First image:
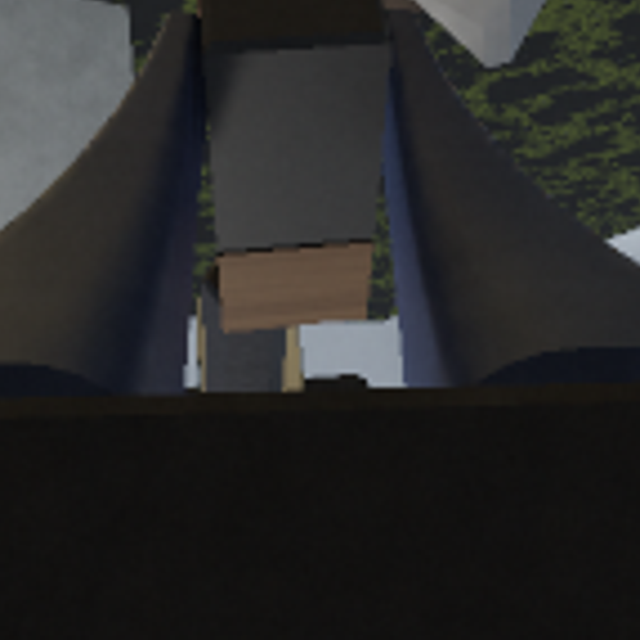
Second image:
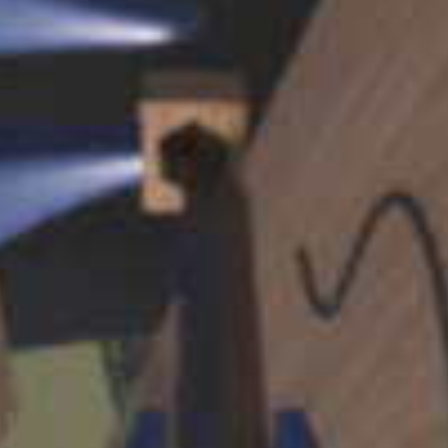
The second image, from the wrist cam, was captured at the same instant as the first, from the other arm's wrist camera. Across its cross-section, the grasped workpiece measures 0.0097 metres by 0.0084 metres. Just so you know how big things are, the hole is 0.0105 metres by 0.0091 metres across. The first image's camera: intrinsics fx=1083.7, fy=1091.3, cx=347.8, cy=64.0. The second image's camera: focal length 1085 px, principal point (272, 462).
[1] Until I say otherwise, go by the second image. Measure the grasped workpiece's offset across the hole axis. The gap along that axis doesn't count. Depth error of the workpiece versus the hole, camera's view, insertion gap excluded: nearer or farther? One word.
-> farther

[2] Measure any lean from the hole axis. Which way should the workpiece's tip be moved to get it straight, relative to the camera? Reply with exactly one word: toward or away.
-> away

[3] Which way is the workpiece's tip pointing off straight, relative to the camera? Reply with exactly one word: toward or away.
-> toward

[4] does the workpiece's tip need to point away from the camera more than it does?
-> yes

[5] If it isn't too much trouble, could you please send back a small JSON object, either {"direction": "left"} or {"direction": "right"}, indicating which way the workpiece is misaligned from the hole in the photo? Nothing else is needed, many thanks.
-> {"direction": "right"}

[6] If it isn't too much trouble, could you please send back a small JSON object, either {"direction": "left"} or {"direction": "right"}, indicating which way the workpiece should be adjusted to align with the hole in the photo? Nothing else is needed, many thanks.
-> {"direction": "left"}
